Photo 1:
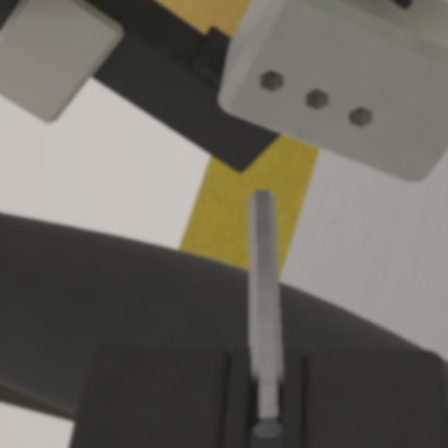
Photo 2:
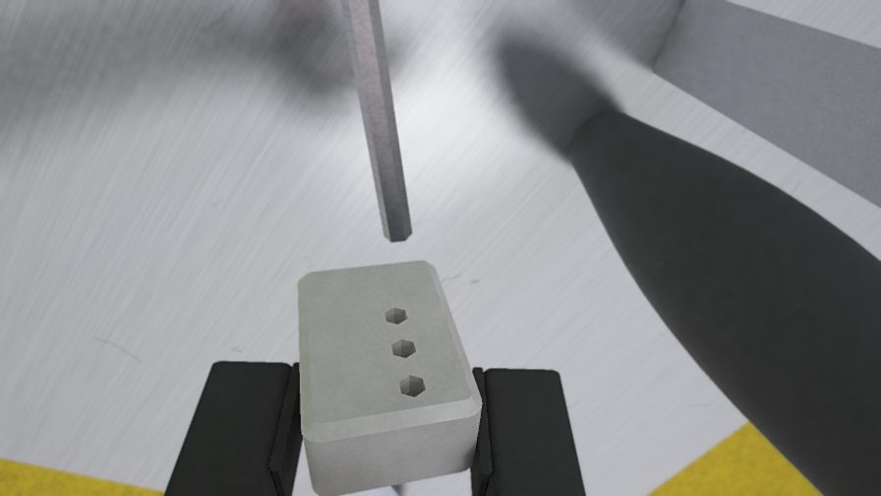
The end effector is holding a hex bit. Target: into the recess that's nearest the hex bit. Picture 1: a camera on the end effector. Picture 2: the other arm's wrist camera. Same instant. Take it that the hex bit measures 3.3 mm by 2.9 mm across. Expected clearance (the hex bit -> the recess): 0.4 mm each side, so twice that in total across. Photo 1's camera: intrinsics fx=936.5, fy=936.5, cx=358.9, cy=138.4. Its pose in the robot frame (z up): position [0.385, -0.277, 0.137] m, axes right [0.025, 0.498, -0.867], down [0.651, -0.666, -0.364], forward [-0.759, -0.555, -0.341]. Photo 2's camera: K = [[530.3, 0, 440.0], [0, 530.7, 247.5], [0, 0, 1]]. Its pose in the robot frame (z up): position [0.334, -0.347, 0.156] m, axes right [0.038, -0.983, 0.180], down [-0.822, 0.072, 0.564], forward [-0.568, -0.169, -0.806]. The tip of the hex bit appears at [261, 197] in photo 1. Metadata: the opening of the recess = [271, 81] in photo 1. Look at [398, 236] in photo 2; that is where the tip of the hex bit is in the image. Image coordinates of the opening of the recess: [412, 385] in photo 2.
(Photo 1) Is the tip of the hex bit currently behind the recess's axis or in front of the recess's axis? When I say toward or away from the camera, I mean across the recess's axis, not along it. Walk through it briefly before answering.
Photo 1: tip at [261, 197], recess at [271, 81]
Photo 2: tip at [398, 236], recess at [412, 385]
Let g be the gap along the axis, d the offset away from photo 1's camera, and s the offset to the right in photo 1
s ≈ 0.6 mm
In photo 1 it looks 14.6 mm out along the axis: 0.59 g + 0.8 d = 14.6
In photo 2 it looks -1.9 mm across the axis (right is positive): 0.87 d - 0.49 s = -1.9
Solving: g = 27.2 mm, d = -1.8 mm
So: In front
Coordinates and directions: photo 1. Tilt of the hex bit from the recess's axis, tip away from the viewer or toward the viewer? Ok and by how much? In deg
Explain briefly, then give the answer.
Tip at [261, 197]
30 mm back along its center line: [266, 384]
If it were straight, that would be at [236, 402]
The difference has a component of 18.2 px toward the viewer
At about 5.95 px/mm, that's 18.2 / 5.95 = 3.1 mm
Its back end leans asin(3.1 / 30) = 6° that way, so its tip points away from the viewer
So: Away, 6 deg
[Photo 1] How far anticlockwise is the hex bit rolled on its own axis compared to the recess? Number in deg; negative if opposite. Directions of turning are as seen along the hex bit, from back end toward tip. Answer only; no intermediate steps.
21
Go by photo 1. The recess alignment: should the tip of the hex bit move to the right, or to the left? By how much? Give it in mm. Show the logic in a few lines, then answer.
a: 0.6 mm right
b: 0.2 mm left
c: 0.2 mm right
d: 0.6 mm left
Tip at [261, 197], recess at [271, 81]
Gap along the axis ≈ 27.1 mm
Pushed straight in, it lands at [277, 71]
Its miss has a component of 4.2 px to the right
Scale that way ≈ 6.78 px/mm
Offset = 4.2 / 6.78 = 0.6 mm
So: d
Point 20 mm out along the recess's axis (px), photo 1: [260, 170]
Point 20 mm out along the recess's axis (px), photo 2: [414, 281]
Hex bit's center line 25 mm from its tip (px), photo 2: [360, 2]
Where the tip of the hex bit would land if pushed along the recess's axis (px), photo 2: [399, 387]
